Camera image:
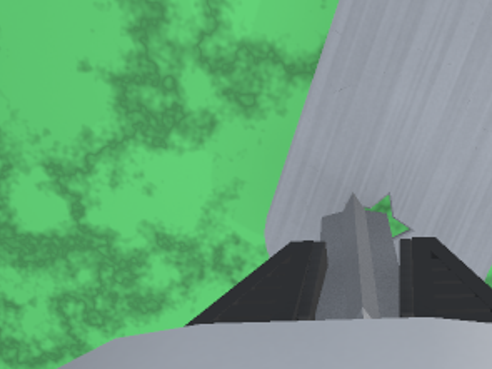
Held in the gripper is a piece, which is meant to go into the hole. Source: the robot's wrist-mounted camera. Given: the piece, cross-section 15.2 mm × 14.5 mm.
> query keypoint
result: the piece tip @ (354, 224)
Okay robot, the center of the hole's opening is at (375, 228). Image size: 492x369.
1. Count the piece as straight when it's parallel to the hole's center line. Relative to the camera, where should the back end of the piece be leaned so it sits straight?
Toward the camera
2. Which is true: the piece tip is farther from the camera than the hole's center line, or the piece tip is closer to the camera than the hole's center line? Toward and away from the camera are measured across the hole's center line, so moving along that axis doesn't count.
Closer
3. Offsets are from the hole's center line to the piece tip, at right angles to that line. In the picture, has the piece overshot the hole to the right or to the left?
It has overshot to the left.
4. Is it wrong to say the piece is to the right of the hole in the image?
Yes
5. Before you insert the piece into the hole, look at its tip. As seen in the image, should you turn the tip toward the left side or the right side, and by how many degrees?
The right side, 5.9 degrees
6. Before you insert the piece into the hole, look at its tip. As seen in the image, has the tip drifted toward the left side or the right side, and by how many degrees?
The left side, 5.9 degrees
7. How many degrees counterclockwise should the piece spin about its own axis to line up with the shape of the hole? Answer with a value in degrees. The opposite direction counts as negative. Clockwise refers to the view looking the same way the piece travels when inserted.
-23.9
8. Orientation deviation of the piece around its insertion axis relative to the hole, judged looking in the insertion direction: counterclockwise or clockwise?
counterclockwise
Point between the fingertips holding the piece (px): (365, 270)
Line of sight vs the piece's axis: 17.9°
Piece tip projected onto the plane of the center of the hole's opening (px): (355, 220)
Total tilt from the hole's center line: 6.1°
